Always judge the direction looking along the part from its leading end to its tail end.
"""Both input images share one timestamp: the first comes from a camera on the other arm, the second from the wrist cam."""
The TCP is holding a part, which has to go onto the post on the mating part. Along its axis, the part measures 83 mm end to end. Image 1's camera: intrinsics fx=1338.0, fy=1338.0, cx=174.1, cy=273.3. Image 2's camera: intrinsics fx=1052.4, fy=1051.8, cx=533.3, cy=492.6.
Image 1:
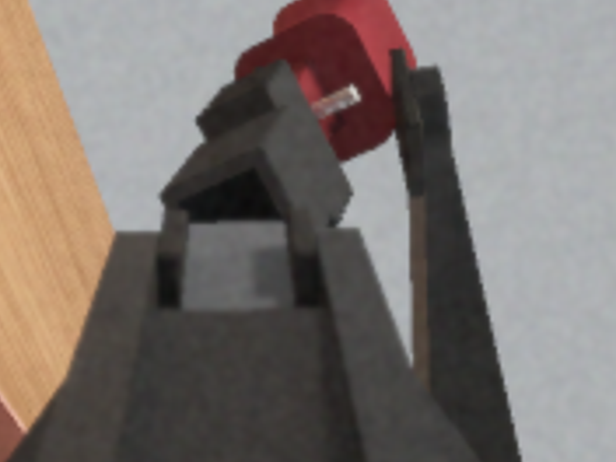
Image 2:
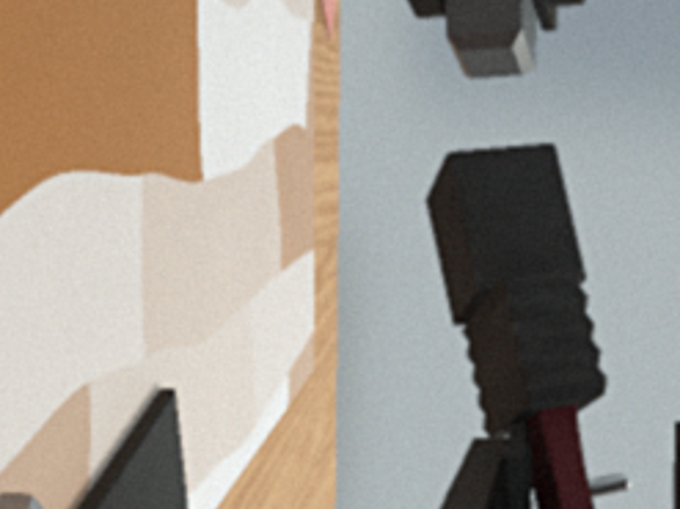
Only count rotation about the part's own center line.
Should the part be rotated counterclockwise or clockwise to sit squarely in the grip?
clockwise
